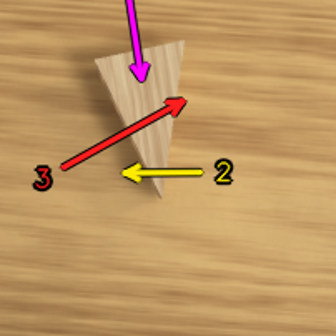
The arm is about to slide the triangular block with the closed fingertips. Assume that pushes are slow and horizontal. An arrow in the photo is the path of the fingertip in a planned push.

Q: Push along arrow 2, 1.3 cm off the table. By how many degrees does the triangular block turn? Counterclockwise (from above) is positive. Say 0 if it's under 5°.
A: -36
